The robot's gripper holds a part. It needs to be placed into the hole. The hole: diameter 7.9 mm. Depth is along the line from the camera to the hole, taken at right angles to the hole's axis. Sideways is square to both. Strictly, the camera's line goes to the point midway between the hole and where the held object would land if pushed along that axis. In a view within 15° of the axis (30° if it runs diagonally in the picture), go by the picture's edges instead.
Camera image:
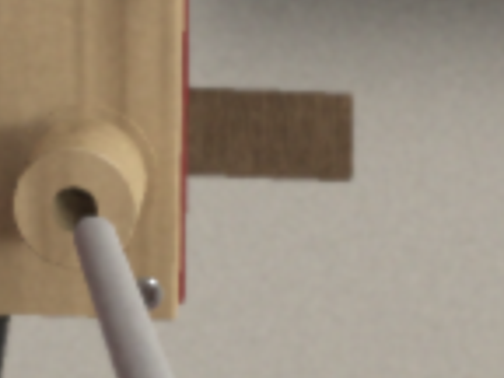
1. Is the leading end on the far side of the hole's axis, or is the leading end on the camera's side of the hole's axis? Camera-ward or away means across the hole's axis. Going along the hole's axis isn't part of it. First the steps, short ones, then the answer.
Leading end at [94, 237], hole at [74, 209]
Gap along the axis ≈ 42.4 mm
Pushed straight in, it lands at [119, 163]
Its miss has a component of 59.3 px towards the camera
Scale that way ≈ 5.85 px/mm
Offset = 59.3 / 5.85 = 10.1 mm
So: camera's side

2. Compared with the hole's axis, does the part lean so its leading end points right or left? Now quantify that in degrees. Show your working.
Leading end at [94, 237]
50 mm back along its center line: [138, 361]
If it were straight, that would be at [53, 360]
The difference has a component of 80.4 px right
At about 8.6 px/mm, that's 80.4 / 8.6 = 9.3 mm
Its rear end leans asin(9.3 / 50) = 11° that way, so its leading end points left
So: 11° left

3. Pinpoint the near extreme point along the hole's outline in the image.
[82, 188]

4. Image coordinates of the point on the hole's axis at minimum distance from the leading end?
[43, 289]
